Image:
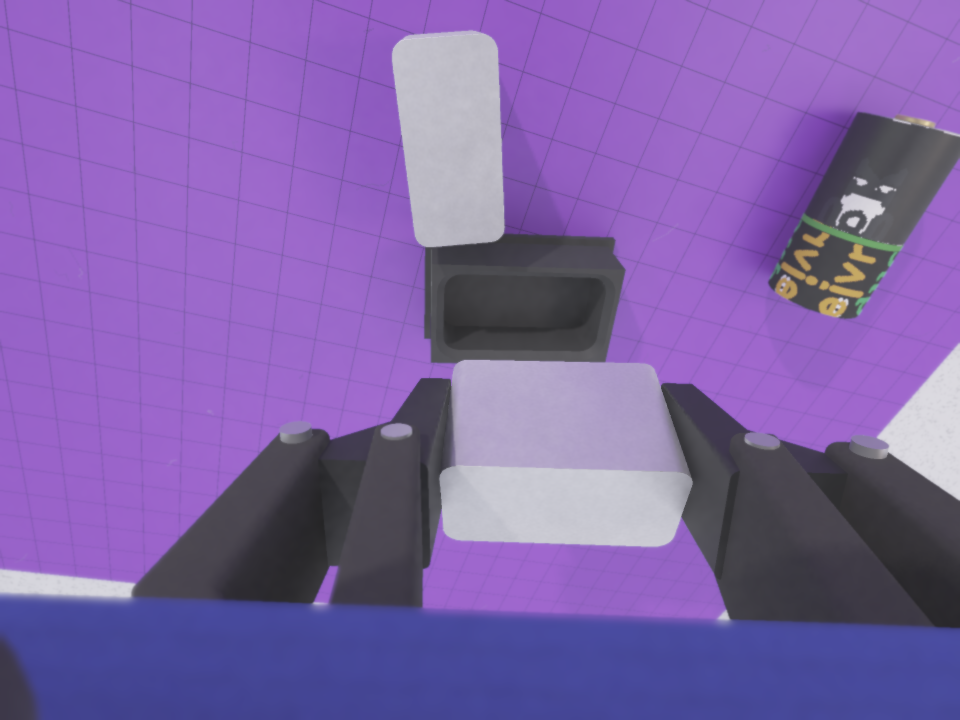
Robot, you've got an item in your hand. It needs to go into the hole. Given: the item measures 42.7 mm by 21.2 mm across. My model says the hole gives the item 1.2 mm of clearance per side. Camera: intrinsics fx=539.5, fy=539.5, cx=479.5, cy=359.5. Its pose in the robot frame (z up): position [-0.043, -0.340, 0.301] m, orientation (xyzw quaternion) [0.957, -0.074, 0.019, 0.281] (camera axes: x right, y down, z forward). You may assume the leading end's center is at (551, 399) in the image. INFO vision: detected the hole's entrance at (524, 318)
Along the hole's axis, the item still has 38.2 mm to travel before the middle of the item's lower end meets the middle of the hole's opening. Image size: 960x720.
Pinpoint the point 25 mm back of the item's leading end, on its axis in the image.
(559, 490)
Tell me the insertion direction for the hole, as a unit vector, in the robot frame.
[0.00, 0.00, -1.00]
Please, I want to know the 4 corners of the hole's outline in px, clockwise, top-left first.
(445, 276), (611, 281), (595, 355), (442, 353)
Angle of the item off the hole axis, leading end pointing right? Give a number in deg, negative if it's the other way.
8
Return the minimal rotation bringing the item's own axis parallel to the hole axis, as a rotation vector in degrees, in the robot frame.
[-4, 8, 0]
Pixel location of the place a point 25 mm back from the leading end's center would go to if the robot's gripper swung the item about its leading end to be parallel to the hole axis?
(577, 481)
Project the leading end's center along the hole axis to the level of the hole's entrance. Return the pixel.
(525, 318)
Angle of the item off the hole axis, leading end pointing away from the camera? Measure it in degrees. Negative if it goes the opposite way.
-3
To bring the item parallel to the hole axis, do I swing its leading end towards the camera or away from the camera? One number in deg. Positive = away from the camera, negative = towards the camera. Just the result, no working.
3
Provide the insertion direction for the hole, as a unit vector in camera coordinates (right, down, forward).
[-0.08, -0.54, 0.84]
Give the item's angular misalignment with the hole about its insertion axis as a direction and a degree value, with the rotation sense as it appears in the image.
anticlockwise 4 deg
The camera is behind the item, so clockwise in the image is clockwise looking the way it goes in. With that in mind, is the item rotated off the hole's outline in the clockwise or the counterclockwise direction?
It's rotated off in the counterclockwise direction.
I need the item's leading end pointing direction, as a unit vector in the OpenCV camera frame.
[0.04, -0.61, 0.79]
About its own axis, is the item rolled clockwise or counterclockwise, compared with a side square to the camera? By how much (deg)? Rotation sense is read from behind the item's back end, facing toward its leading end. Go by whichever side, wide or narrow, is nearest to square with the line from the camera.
Clockwise, 8°
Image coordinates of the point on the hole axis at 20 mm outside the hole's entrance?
(536, 355)
